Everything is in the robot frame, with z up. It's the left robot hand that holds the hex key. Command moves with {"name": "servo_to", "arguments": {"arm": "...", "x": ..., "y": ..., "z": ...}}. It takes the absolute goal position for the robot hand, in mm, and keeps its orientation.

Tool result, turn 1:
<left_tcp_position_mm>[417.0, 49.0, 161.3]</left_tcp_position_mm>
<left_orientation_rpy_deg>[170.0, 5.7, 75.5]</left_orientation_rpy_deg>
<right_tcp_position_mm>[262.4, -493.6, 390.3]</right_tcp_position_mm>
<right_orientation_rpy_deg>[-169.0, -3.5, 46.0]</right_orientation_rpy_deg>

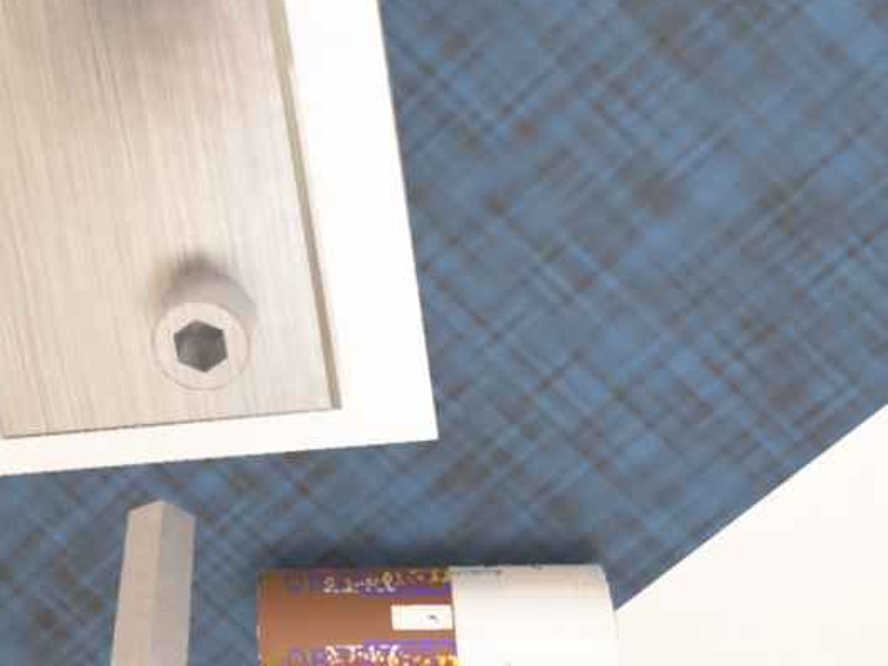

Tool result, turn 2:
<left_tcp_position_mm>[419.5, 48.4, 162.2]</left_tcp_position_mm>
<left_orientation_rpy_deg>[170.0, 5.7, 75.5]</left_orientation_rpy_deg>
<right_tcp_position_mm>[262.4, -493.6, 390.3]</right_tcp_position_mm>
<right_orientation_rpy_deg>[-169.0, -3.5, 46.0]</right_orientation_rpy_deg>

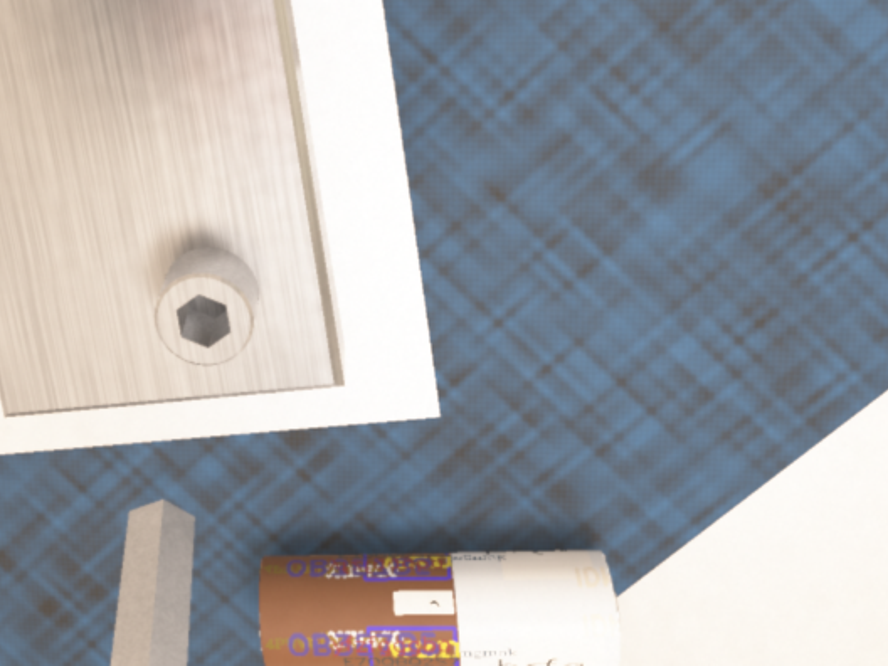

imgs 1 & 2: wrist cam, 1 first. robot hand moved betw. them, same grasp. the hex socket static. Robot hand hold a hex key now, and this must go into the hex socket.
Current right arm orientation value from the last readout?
[-169.0, -3.5, 46.0]
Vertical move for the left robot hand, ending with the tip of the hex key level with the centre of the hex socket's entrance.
{"name": "servo_to", "arguments": {"arm": "left", "x": 419.5, "y": 48.4, "z": 125.2}}
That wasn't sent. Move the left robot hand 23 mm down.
{"name": "servo_to", "arguments": {"arm": "left", "x": 419.5, "y": 48.4, "z": 139.2}}
